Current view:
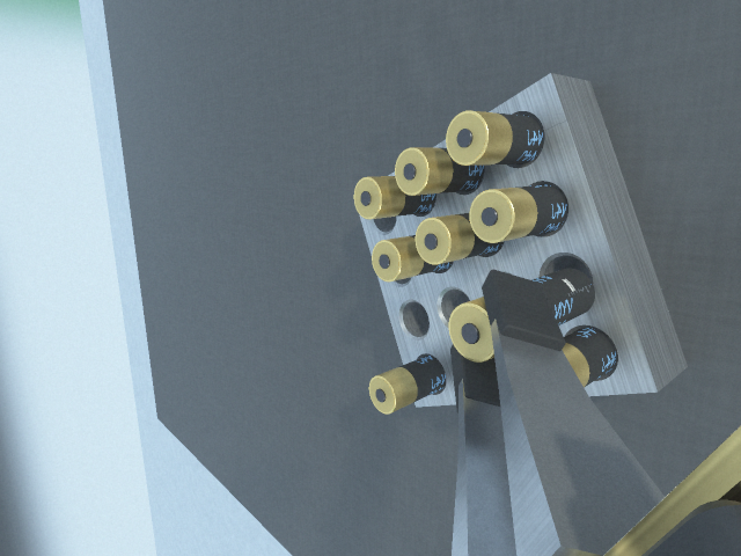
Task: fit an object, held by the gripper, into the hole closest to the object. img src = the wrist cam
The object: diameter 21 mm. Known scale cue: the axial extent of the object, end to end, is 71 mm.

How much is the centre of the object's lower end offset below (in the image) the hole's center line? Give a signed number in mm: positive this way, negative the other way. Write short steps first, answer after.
Tip at (571, 291), hole at (564, 280)
Gap along the axis ≈ 0.4 mm
Pushed straight in, it lands at (571, 291)
Its miss has a component of 13.1 px toward the bottom of the picture
Scale that way ≈ 2.33 px/mm
Offset = 13.1 / 2.33 = 5.6 mm
=> +5.6

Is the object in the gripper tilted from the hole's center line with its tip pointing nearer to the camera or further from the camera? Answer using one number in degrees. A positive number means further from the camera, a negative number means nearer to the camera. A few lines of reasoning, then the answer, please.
If it were straight, the object would be seen about 29° from end-on
It's seen about 30° from end-on
Its tail end leans 30 - 29 = 1° further from the camera, so its tip points nearer to the camera
=> -1

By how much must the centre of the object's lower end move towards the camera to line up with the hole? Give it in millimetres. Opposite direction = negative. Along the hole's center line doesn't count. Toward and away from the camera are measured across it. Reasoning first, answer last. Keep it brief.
Tip at (571, 291), hole at (564, 280)
Gap along the axis ≈ 0.4 mm
Pushed straight in, it lands at (571, 291)
Its miss has a component of 2.0 px nearer to the camera
Scale that way ≈ 2.14 px/mm
Offset = 2.0 / 2.14 = 0.9 mm
=> -0.9

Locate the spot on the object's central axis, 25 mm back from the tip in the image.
(540, 304)

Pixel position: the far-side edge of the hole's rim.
(544, 287)

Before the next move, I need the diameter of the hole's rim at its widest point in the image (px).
50

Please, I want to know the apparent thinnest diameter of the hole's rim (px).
45

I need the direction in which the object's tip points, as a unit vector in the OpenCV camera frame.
[0.75, -0.18, 0.64]
